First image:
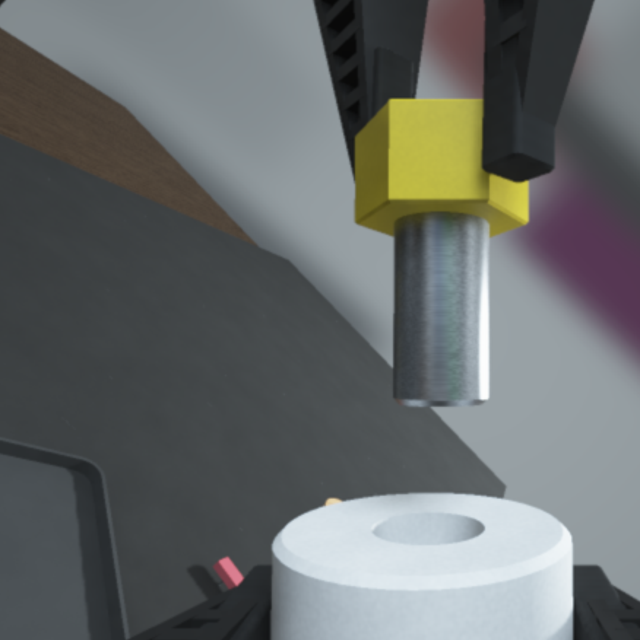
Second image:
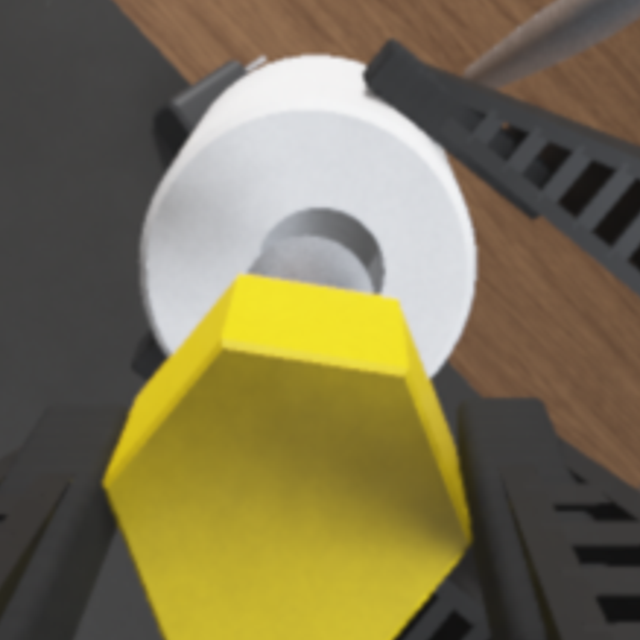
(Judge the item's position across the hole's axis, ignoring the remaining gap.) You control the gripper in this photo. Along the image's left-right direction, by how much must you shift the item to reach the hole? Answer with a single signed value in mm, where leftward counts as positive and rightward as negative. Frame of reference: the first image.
+2.1 mm
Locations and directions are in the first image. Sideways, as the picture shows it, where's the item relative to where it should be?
Too far right
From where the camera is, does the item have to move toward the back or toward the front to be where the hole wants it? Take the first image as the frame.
front
